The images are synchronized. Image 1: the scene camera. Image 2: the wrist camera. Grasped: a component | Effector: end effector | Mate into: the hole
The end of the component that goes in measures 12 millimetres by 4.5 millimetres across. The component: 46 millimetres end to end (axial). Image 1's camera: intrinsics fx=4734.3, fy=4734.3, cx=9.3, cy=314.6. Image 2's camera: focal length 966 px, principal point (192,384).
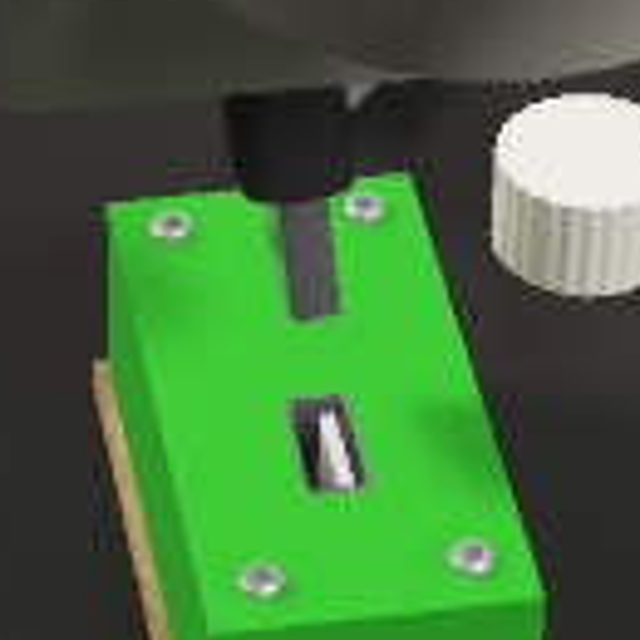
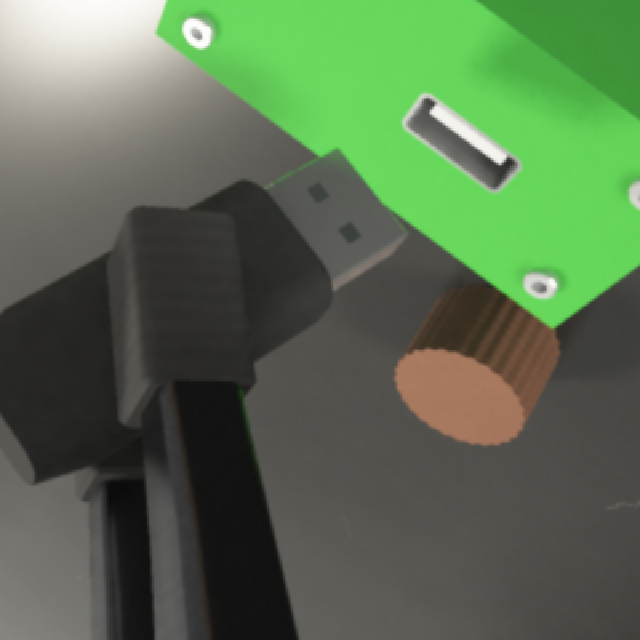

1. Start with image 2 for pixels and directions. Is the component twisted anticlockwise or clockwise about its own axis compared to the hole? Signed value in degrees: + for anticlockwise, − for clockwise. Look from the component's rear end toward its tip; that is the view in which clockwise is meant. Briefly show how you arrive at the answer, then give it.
Across its tip, its midline runs from (331,157) to (400,244)
Matched to the hole, that would run from (331,157) to (400,244)
So it's rolled about 0°
Answer: 0
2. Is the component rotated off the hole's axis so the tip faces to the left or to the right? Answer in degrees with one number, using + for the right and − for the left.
19
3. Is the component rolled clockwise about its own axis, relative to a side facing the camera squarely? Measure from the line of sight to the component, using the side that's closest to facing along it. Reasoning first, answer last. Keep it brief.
Across its tip, its midline runs from (331,157) to (400,244)
Square to the camera, that would run from (337,150) to (393,249)
So it's rolled about 14° anticlockwise
Answer: no
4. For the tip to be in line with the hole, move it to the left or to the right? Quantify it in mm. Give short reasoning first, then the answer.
Tip at (365,200), hole at (461,143)
Gap along the axis ≈ 13.7 mm
Pushed straight in, it lands at (421,125)
Its miss has a component of 42.8 px to the left
Scale that way ≈ 8.98 px/mm
Offset = 42.8 / 8.98 = 4.8 mm
Answer: right, 4.8 mm
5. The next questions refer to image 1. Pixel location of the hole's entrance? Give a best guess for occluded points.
(327,443)
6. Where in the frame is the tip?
(306,297)
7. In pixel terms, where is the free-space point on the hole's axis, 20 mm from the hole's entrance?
(331,275)
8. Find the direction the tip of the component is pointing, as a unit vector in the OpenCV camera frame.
[0.13, 0.92, 0.37]
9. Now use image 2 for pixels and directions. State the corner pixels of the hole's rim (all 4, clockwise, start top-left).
(426,94), (520,164), (494,191), (404,124)
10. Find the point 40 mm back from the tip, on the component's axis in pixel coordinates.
(47,389)
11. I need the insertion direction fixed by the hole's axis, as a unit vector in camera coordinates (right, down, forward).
[0.54, -0.70, 0.47]
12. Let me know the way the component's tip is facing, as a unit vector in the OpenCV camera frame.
[0.78, -0.50, 0.37]
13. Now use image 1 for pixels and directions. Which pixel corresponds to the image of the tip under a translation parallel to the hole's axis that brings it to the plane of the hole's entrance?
(304,411)
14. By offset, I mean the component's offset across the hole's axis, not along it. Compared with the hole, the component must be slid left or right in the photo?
Right
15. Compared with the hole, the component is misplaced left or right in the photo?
Left
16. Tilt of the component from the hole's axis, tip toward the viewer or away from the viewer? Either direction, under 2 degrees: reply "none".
toward
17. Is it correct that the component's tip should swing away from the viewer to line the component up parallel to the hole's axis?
yes
